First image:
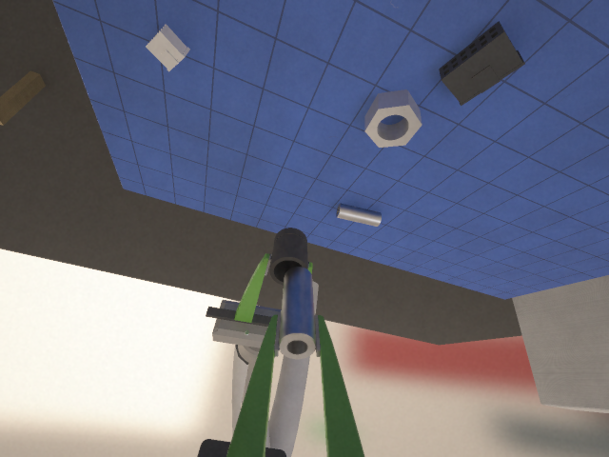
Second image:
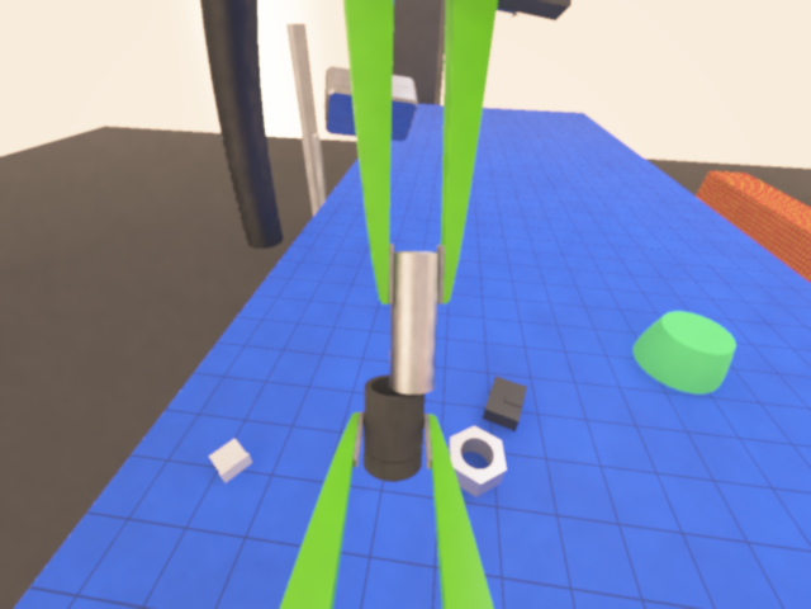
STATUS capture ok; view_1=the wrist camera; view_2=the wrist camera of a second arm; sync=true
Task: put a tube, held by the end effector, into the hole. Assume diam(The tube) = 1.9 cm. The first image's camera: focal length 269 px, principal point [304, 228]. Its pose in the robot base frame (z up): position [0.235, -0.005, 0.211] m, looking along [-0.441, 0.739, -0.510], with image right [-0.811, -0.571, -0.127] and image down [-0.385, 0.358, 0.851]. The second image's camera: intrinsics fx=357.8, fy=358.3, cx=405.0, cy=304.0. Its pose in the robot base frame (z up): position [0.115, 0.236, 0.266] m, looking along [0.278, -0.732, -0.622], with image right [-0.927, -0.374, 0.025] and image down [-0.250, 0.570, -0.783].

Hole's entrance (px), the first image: [288, 272]
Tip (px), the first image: [298, 278]
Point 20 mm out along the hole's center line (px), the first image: [287, 293]
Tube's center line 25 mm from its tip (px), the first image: [297, 304]
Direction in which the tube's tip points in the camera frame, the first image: [-0.01, -0.46, 0.89]
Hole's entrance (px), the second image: [395, 385]
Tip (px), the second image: [412, 386]
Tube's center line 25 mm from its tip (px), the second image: [413, 326]
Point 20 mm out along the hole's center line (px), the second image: [396, 340]
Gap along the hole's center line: 1.3 mm
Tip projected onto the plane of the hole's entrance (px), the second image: [412, 388]
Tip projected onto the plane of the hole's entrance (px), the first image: [298, 276]
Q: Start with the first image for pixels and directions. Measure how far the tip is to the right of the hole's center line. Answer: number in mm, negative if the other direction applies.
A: 6.5
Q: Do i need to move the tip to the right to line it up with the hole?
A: No
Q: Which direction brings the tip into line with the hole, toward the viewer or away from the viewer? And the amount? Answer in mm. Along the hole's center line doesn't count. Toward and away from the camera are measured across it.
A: 4.0 mm toward
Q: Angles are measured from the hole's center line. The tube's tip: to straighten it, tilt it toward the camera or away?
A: Toward, by 5°.
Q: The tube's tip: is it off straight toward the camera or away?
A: Away, by 5°.
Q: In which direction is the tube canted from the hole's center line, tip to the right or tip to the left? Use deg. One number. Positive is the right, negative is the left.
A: 0
